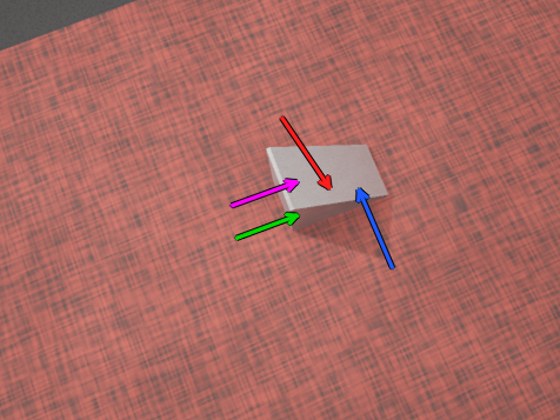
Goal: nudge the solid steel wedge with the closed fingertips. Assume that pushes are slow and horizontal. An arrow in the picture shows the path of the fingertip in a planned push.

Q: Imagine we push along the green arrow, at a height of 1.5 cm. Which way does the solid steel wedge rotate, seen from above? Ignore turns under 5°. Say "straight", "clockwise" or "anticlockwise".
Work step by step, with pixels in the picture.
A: The push goes from (237, 237) to (296, 215).
In the picture, it goes mostly right.
The center of mass is at (317, 184).
The push's line passes below the center of mass.
Pushing right, below the center of mass, turns it counterclockwise.
Answer: anticlockwise
